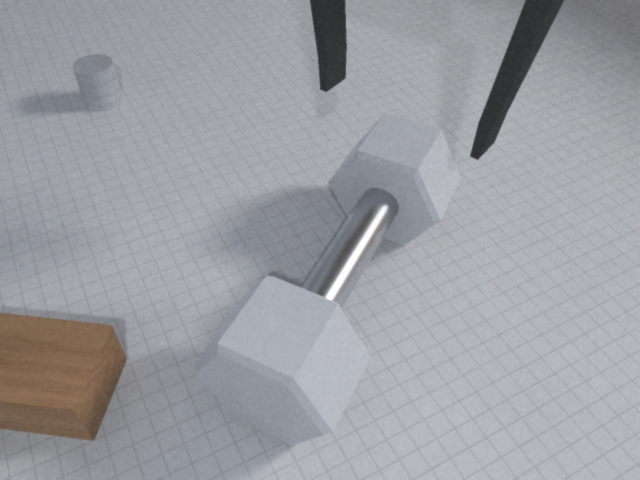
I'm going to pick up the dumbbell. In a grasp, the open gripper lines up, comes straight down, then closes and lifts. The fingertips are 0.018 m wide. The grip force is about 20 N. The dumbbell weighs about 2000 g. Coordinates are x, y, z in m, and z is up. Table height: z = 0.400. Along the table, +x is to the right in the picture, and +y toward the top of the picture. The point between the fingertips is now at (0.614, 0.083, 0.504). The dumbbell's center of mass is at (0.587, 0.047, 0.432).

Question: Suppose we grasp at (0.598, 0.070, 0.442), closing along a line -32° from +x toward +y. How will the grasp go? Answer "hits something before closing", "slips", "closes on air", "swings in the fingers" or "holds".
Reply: slips
